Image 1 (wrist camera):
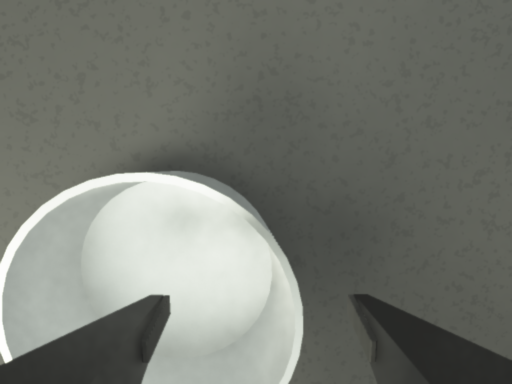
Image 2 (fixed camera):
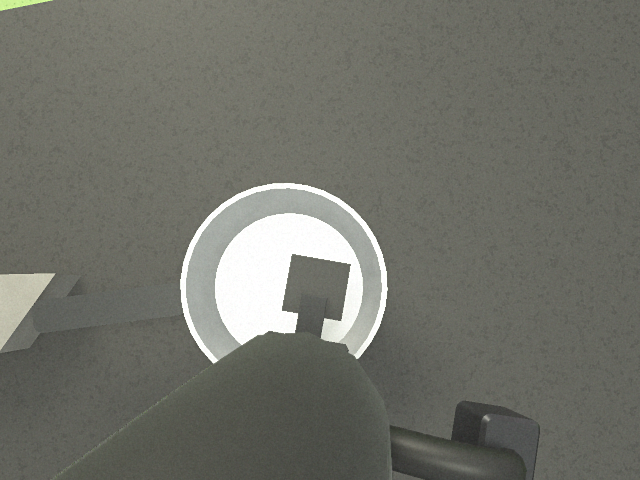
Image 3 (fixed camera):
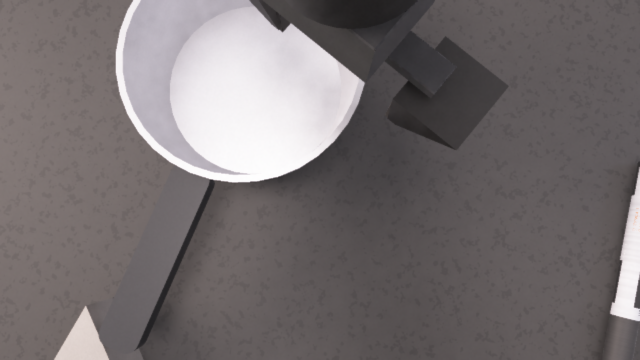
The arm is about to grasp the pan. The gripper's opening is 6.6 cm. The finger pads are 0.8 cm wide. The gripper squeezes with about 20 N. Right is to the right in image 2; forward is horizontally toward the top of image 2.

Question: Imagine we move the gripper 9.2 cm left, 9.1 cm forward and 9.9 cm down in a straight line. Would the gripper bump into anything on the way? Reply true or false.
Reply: true
